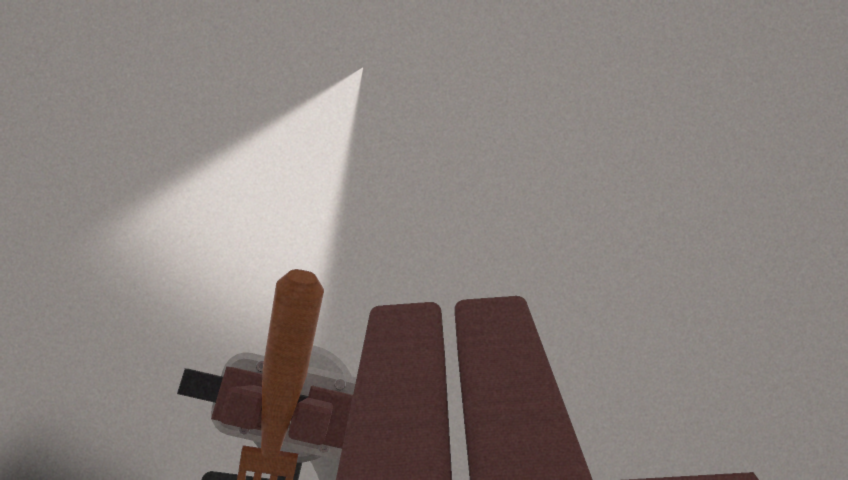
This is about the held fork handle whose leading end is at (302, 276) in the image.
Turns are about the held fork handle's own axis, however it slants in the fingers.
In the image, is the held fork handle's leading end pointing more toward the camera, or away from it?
toward

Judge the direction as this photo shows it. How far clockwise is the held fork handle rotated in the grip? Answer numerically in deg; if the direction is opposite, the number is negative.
-5
